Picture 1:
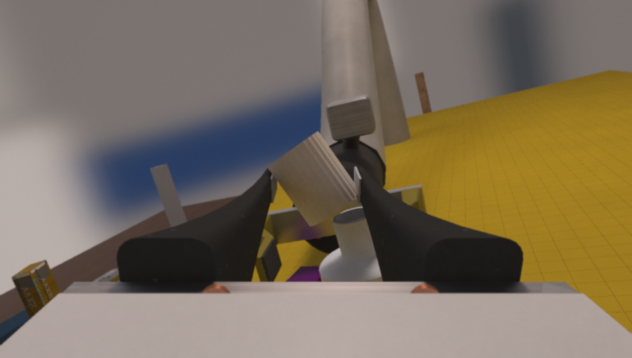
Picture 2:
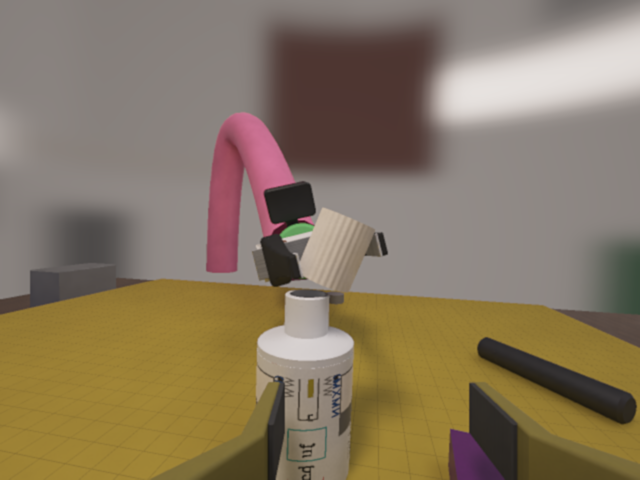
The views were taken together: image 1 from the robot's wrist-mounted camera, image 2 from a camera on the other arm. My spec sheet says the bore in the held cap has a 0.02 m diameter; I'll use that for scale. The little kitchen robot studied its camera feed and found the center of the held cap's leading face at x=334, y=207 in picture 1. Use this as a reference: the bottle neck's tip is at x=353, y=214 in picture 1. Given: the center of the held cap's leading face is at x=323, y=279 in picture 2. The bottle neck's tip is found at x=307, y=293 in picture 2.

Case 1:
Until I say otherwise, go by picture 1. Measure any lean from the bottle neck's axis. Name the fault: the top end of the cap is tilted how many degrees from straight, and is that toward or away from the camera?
6 degrees away from the camera
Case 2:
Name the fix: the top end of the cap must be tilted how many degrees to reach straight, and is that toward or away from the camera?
6 degrees toward the camera
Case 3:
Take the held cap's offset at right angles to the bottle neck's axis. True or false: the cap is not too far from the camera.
True
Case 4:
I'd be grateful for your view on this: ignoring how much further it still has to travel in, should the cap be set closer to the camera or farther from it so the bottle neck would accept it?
farther
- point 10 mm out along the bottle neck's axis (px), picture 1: x=348, y=192
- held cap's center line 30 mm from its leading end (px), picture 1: x=293, y=150
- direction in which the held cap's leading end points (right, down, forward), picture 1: [0.58, 0.81, 0.07]
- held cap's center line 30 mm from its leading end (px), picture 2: x=348, y=219
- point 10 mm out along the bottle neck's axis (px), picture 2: x=308, y=271
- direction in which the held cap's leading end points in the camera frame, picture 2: [-0.39, 0.92, 0.07]
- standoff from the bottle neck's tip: 5.9 mm
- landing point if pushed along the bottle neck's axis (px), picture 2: x=322, y=292
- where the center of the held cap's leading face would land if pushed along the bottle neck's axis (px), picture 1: x=337, y=220
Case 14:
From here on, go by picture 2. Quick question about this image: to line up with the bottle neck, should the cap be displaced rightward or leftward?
It should be displaced leftward.
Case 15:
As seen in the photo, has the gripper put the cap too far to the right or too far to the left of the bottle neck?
It has put it too far to the right.
